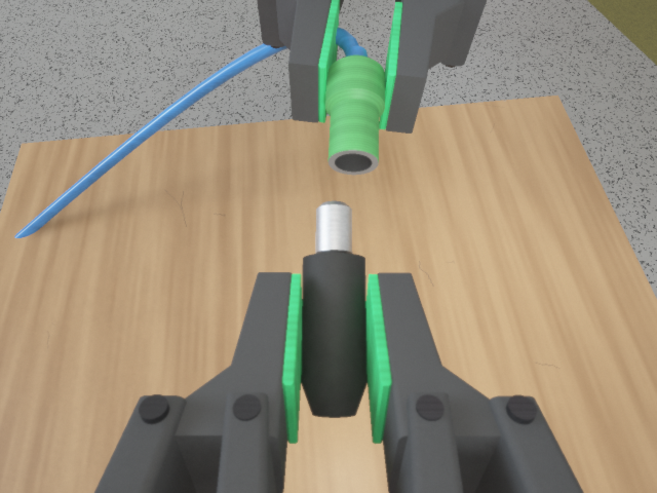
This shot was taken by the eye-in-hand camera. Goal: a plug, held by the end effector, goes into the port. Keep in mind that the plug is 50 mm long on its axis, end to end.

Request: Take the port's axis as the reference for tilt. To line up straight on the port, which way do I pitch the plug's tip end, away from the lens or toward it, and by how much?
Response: Away from the lens, 6°
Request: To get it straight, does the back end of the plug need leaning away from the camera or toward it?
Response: Toward the camera
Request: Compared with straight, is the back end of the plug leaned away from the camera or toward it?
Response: Away from the camera
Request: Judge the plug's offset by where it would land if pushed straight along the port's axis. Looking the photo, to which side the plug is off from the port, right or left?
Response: Left
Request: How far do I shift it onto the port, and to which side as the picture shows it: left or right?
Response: 5 mm to the right
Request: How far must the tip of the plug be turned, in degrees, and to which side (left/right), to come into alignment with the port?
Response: 2 degrees, right
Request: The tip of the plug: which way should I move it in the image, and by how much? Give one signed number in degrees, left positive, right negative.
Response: -2°
